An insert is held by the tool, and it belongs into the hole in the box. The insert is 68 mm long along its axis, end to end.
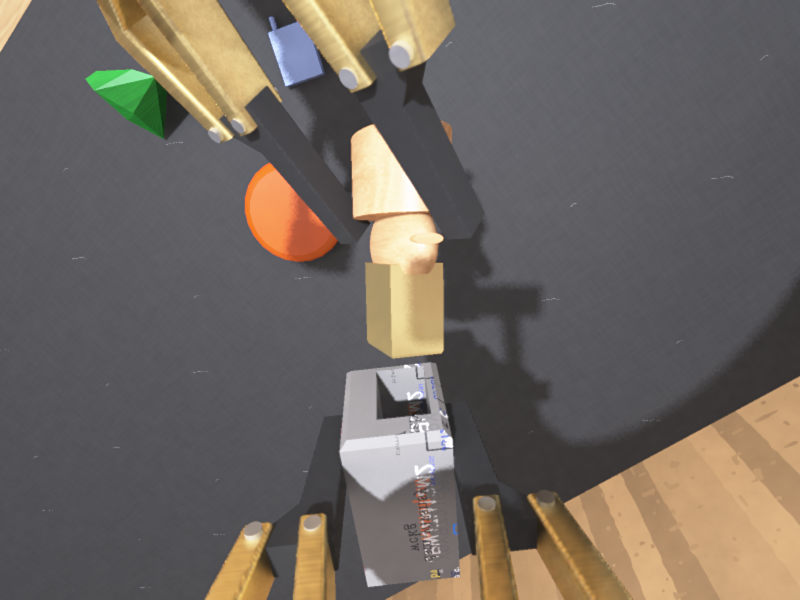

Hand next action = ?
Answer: Swing the insert's tail end 5° to the left and 20° toward the viewer, pivoting on its tip. Twist it 19° clockwise, as seen from its tail end. Shift the insert 2 mm to the left and 2 mm toward the viewer. Then guide it straight in.
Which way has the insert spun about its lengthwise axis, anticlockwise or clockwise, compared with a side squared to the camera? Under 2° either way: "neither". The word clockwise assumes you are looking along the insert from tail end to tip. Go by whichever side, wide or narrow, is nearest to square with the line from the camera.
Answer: anticlockwise
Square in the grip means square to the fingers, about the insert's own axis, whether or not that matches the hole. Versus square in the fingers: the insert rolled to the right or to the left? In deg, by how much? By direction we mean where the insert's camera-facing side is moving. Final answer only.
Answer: left, 26°
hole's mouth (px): (401, 390)
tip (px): (403, 348)
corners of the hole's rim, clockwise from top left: (376, 371), (423, 366), (431, 413), (376, 419)
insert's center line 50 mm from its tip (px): (400, 194)
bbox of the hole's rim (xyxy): [376, 366, 431, 419]
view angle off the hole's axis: 52°
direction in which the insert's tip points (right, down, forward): [0.02, 0.99, 0.11]
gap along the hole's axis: 16 mm
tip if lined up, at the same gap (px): (397, 352)
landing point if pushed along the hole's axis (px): (407, 386)
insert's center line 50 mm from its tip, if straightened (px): (386, 199)
